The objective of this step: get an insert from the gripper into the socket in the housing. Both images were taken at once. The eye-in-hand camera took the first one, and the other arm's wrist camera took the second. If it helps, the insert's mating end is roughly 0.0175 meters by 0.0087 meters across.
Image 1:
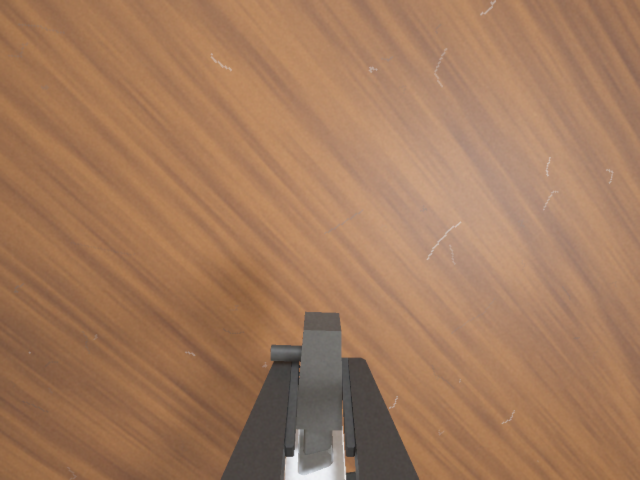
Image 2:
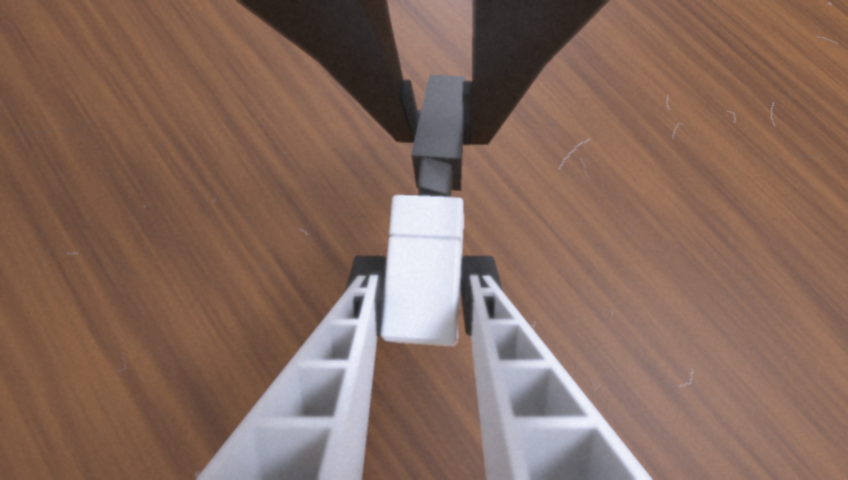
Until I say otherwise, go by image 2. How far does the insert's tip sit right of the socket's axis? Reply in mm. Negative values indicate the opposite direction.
0.8
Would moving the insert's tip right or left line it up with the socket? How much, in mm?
left, 0.8 mm
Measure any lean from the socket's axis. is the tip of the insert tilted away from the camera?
no
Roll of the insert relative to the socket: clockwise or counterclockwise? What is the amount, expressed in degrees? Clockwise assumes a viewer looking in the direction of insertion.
0°
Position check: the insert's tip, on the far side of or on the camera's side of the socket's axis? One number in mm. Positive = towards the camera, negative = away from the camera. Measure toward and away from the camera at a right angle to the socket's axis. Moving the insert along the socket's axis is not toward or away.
-1.2
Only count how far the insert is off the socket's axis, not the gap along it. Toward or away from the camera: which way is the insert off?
Away from the camera
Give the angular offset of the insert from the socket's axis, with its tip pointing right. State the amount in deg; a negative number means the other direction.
-3
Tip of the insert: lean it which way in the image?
Right
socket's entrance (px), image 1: (315, 447)
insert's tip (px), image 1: (317, 437)
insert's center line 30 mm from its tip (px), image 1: (321, 350)
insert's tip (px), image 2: (434, 202)
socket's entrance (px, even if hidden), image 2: (430, 210)
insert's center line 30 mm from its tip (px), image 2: (444, 116)
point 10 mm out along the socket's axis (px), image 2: (432, 177)
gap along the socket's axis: 3.0 mm
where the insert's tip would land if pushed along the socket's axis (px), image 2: (433, 212)
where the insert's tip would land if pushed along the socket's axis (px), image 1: (317, 444)
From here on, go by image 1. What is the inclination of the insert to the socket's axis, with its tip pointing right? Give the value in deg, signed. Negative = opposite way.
-2
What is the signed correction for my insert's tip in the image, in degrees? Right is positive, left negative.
2°
